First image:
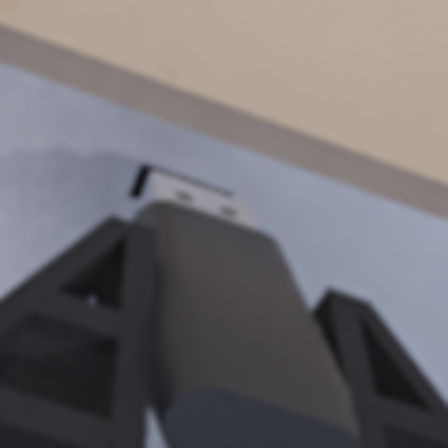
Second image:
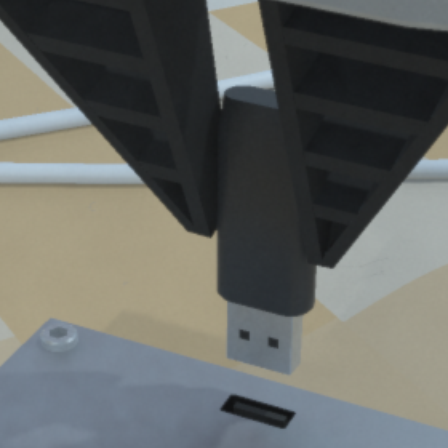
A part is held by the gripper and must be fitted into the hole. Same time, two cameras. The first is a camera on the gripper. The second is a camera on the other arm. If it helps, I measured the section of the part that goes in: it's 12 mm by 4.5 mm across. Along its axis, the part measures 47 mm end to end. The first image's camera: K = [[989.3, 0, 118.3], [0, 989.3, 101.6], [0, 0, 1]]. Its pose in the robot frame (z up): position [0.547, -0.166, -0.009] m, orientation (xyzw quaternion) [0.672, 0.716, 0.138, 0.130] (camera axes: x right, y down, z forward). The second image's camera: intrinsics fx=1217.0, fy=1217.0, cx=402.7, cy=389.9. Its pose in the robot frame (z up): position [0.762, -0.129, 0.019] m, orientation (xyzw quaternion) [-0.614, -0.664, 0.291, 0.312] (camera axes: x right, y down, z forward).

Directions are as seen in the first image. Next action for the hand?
Swing the part's tail end 3° left and 6° away from the camera, pivoting on its leading end. Move the part 1 mm left and 3 mm away from the camera. Then guide it straight in.
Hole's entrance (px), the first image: [181, 195]
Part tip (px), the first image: [193, 202]
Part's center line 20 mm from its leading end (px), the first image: [215, 279]
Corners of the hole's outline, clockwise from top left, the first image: [141, 162], [235, 194], [219, 227], [127, 196]
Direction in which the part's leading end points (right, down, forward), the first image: [-0.03, -0.27, 0.96]
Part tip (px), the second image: [263, 361]
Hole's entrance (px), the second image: [257, 411]
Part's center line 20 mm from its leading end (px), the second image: [266, 256]
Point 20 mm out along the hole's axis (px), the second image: [255, 317]
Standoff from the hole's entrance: 8 mm
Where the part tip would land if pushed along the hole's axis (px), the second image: [264, 398]
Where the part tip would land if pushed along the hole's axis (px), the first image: [188, 171]

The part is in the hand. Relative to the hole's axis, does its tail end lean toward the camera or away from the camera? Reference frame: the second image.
Away

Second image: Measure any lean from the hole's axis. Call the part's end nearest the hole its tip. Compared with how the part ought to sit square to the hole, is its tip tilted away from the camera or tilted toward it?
Toward it
